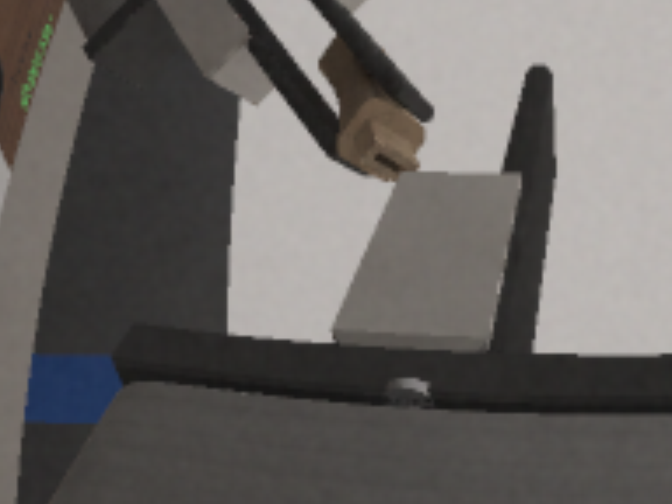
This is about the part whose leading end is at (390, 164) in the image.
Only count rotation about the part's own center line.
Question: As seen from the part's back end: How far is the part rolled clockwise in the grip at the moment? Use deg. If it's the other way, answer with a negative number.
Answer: 12
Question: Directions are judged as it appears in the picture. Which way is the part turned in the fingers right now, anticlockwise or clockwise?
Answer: Anticlockwise
